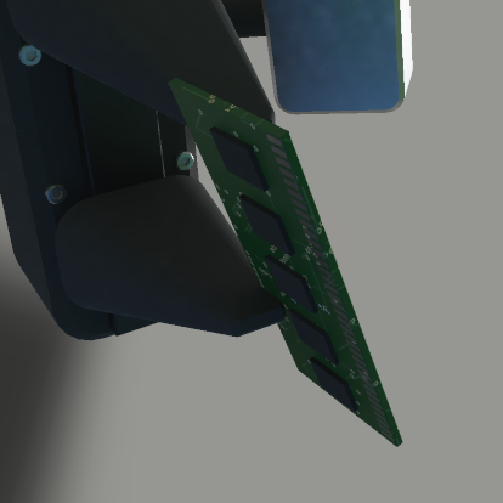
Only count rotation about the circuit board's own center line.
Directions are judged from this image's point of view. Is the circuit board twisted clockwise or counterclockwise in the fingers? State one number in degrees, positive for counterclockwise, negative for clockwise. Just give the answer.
18
